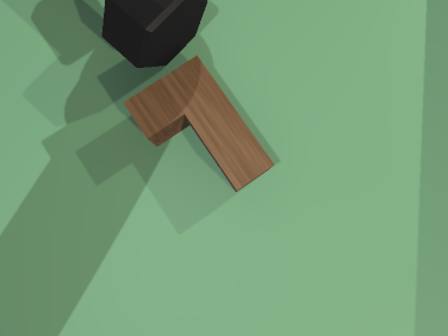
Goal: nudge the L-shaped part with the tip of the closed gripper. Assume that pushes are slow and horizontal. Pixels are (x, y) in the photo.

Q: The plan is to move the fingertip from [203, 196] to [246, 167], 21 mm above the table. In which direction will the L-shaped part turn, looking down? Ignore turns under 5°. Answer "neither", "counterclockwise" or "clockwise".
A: counterclockwise

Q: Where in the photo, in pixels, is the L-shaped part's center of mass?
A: [202, 123]

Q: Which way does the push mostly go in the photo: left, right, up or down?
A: right
